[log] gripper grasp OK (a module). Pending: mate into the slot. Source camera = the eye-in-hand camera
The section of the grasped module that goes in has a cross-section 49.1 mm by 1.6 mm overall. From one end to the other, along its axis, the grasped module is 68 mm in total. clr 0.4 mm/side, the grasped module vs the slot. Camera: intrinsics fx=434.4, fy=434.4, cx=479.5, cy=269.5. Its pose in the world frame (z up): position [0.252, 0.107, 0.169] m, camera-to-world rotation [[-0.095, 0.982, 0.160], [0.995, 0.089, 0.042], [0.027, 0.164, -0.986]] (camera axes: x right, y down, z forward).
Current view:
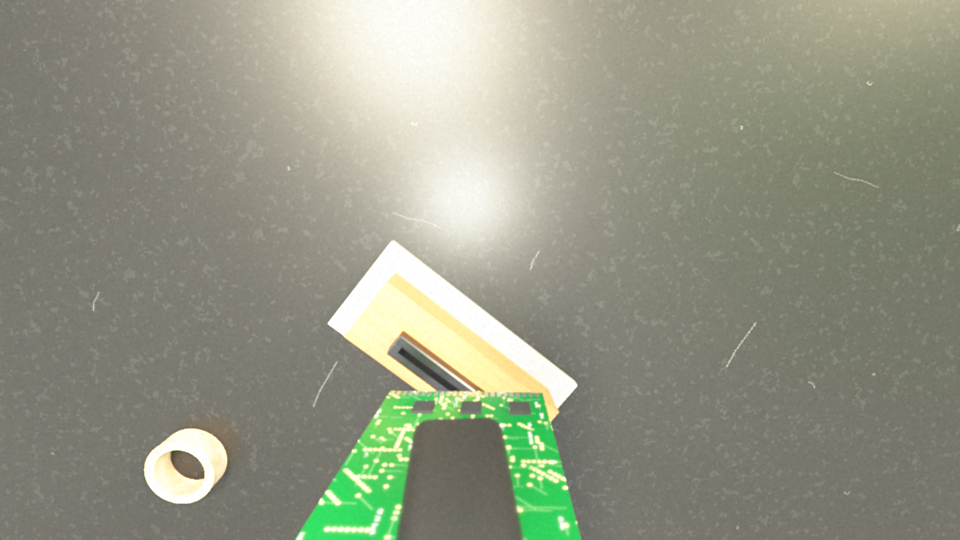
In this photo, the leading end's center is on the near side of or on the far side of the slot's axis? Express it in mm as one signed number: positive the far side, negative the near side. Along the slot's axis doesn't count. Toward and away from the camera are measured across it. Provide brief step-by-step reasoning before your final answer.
Leading end at (466, 393), slot at (458, 393)
Gap along the axis ≈ 7.9 mm
Pushed straight in, it lands at (466, 383)
Its miss has a component of 9.9 px to the near side
Scale that way ≈ 2.77 px/mm
Offset = 9.9 / 2.77 = 3.6 mm
=> -3.6
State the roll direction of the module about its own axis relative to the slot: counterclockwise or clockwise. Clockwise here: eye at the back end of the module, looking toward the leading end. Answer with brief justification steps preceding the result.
Across its leading end, its midline runs from (392, 392) to (541, 394)
Matched to the slot, that would run from (407, 347) to (523, 439)
So it's rolled about 39° counterclockwise
=> Counterclockwise
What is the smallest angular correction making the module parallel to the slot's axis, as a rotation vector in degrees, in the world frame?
[-4, 3, 0]
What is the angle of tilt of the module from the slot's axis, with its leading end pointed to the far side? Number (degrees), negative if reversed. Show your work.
If it were straight, the module would be seen about 25° from end-on
It's seen about 22° from end-on
Its back end leans 25 - 22 = 3° to the near side, so its leading end points to the far side
=> 3
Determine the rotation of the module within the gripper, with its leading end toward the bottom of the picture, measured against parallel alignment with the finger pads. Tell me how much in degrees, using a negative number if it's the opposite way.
5
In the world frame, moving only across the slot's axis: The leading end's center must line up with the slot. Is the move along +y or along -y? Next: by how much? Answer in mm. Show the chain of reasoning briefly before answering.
Move right ≈ -2.6 mm, along [-0.06, 1.00, 0.00]
Move to the far side ≈ 3.6 mm, along [1.00, 0.06, 0.00]
y: -2.6 × 1.0 + 3.6 × 0.06 = -2.4 mm
=> -y, 2.4 mm
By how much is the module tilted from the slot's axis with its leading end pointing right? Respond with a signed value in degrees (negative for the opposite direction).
4
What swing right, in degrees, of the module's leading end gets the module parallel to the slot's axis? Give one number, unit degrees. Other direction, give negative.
-4
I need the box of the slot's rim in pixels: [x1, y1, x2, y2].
[397, 347, 516, 437]
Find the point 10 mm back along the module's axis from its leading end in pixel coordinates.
(463, 406)
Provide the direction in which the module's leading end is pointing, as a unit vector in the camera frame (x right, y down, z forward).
[0.04, -0.11, 0.99]
